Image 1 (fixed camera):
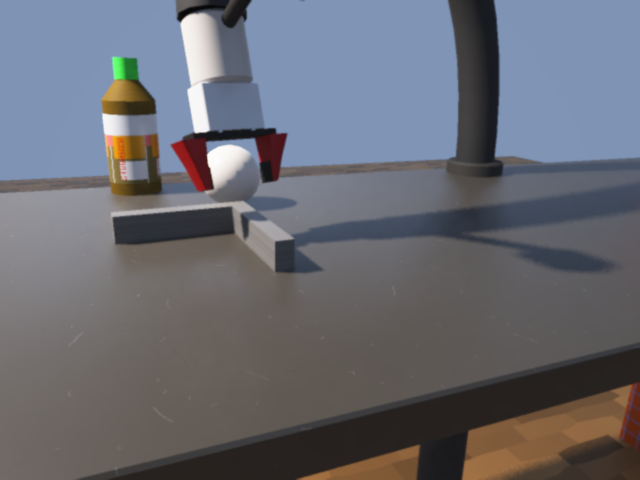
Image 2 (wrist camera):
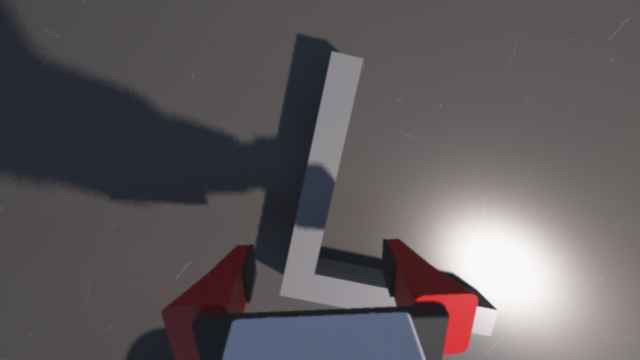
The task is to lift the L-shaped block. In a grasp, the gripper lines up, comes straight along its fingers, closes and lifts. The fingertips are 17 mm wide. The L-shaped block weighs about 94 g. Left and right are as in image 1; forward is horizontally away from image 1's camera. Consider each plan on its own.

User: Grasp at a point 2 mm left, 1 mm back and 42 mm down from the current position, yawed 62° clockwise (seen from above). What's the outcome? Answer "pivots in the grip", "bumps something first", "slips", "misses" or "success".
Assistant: bumps something first

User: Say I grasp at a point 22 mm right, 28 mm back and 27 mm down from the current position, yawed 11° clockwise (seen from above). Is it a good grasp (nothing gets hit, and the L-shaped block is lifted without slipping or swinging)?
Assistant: Yes.

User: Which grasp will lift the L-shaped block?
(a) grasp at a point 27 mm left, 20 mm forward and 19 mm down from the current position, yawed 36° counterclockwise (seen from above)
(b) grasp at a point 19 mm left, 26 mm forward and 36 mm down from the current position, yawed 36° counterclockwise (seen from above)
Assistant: (b)

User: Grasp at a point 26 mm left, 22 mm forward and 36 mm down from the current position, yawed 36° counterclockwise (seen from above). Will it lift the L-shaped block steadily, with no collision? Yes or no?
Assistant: Yes

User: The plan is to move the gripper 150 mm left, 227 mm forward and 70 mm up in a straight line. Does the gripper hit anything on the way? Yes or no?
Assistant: Yes

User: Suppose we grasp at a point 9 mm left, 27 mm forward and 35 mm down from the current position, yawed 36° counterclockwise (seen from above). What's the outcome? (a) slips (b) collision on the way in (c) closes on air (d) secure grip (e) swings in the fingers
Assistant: d

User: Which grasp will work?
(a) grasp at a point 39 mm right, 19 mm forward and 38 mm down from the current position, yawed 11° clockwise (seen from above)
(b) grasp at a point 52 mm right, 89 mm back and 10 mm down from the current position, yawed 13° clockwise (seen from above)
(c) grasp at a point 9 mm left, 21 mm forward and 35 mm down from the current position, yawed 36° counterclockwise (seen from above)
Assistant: (c)

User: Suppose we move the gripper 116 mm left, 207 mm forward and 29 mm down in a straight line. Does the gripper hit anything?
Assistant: Yes.

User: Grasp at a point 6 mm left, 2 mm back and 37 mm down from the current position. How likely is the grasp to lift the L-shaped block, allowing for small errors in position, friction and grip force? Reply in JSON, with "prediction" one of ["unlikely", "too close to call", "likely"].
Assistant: {"prediction": "likely"}
